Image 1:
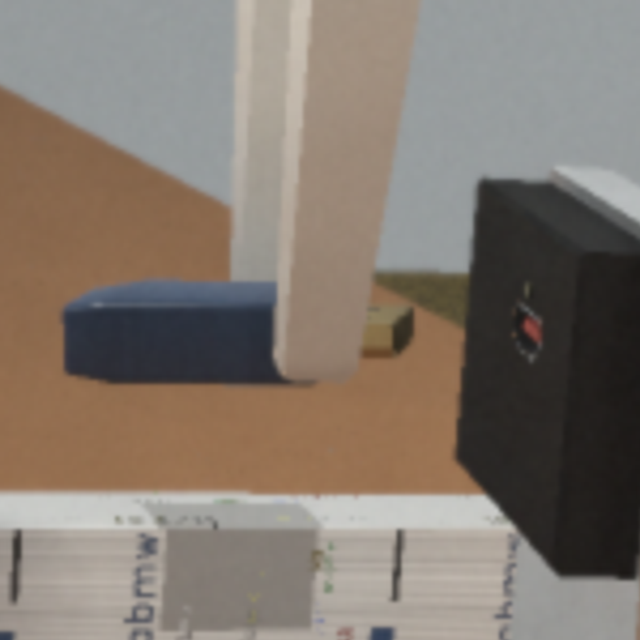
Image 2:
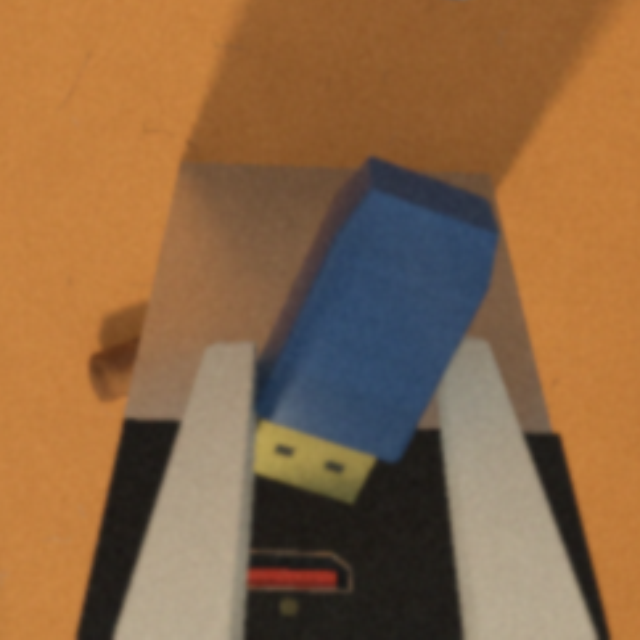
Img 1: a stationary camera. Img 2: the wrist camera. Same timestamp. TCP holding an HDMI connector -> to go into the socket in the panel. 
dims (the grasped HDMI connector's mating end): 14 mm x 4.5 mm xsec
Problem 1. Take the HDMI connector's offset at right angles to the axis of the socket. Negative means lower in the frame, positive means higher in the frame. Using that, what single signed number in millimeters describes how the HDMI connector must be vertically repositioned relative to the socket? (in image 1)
+1 mm

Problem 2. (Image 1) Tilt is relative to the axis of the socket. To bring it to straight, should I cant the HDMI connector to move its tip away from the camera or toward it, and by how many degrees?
Tip away from the camera, 21°

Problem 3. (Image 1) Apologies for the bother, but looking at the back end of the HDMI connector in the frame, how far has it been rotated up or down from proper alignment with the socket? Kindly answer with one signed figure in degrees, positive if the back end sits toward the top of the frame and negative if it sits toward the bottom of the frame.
-2°

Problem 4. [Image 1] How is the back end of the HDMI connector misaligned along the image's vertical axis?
Tilted down
